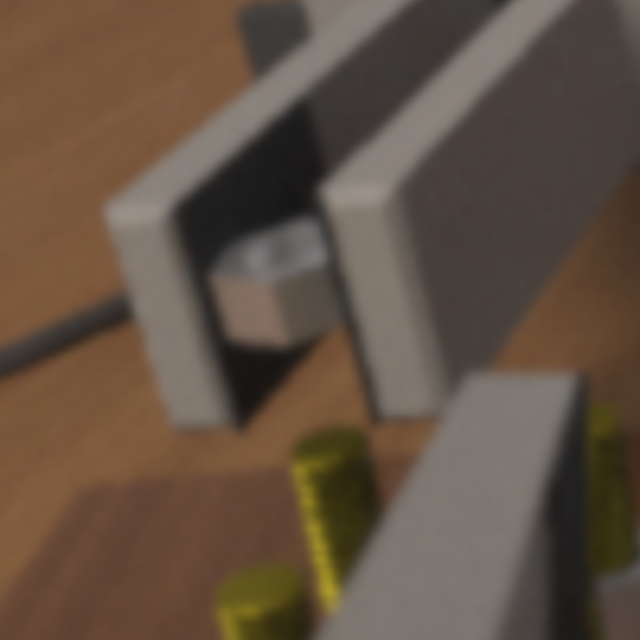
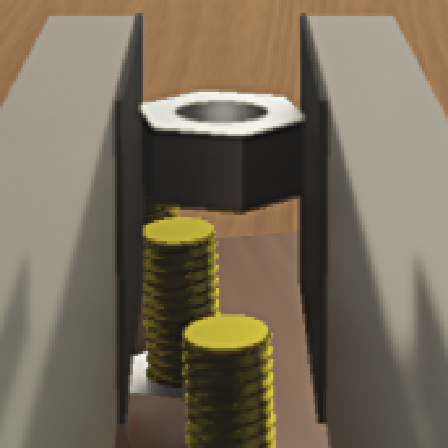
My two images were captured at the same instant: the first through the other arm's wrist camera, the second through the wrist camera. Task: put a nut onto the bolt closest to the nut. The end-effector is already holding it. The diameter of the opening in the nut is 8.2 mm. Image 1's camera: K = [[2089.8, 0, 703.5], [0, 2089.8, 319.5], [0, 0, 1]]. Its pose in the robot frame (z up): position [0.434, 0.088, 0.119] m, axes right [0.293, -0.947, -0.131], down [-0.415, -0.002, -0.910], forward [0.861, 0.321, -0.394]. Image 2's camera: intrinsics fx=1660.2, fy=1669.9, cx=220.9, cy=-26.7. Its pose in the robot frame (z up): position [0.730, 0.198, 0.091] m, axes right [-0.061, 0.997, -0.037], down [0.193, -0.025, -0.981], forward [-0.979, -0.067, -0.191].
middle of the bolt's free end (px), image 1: (328, 442)
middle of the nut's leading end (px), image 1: (304, 315)
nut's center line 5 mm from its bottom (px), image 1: (290, 267)
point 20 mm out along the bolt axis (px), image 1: (285, 253)
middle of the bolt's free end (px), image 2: (226, 331)
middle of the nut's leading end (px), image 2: (221, 189)
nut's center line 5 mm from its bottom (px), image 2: (221, 132)
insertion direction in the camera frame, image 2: [0.04, 0.98, 0.19]
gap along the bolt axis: 13.2 mm
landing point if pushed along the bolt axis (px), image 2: (227, 335)
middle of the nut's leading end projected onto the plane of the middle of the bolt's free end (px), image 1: (332, 438)

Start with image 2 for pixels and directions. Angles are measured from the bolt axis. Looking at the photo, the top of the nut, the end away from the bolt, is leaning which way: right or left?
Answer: right

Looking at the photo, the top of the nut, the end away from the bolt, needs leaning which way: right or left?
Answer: left

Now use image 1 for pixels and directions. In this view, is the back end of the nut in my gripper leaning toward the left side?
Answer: Yes

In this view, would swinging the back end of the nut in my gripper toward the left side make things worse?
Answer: Yes

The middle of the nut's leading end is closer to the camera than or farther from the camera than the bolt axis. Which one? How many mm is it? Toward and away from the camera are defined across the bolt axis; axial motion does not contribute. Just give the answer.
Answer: farther, 0.9 mm

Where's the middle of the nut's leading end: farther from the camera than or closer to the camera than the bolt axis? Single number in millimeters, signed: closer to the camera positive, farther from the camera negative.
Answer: -0.9
